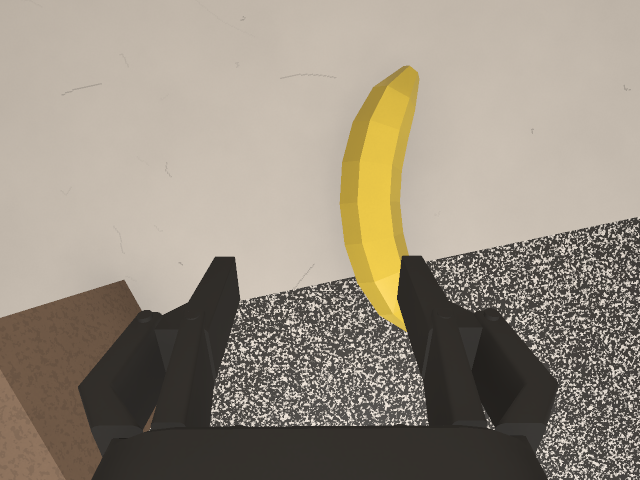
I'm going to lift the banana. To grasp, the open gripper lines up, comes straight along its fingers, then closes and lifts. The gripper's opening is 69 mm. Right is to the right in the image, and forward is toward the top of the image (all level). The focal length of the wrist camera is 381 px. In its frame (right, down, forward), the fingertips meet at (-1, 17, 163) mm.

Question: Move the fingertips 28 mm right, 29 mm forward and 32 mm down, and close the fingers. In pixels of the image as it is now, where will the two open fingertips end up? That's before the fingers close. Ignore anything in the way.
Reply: (306, 213) and (442, 212)

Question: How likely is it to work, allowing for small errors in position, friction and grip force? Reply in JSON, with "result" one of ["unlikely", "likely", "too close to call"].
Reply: {"result": "too close to call"}

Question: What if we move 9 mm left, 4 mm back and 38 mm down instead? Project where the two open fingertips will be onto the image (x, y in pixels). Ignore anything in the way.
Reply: (236, 274) and (367, 274)

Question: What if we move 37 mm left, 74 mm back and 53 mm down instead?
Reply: (194, 391) and (313, 390)

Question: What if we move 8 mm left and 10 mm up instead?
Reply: (211, 283) and (383, 282)

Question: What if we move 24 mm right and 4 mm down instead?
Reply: (293, 277) and (450, 276)
